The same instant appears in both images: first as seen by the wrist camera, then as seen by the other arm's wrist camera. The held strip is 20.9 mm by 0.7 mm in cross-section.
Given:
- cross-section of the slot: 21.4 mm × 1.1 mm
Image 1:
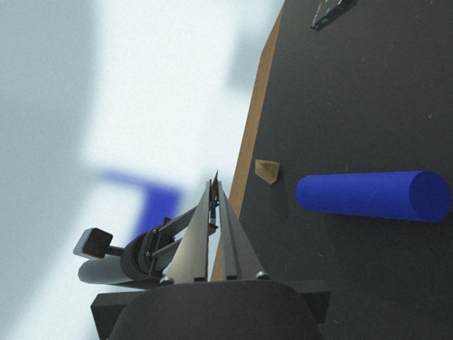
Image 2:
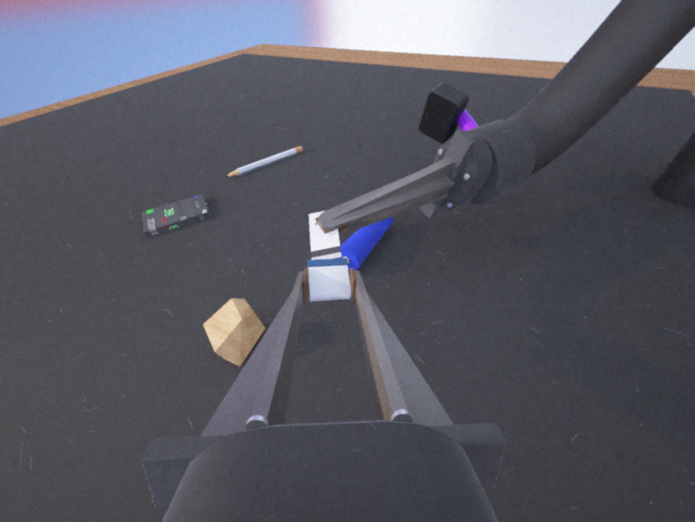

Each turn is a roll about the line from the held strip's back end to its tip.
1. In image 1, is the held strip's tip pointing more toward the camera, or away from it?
away

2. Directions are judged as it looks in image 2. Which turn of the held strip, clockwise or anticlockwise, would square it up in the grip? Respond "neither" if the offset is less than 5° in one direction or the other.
clockwise
